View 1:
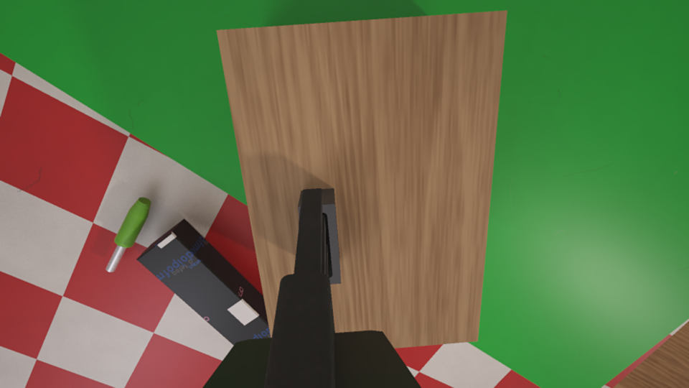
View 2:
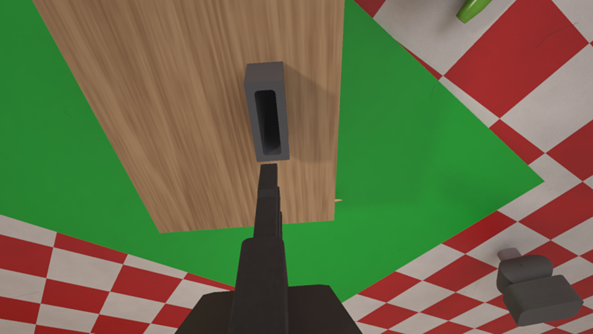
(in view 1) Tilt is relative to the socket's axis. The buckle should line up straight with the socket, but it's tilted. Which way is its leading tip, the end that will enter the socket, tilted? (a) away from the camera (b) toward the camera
b
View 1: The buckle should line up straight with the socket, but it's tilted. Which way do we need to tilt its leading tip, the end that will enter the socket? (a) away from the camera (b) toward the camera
a
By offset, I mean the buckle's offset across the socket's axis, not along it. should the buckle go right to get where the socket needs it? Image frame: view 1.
yes
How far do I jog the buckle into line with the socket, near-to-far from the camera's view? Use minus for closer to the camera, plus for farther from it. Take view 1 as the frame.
+13 mm
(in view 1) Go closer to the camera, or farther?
Farther.
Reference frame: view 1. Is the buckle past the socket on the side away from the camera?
No
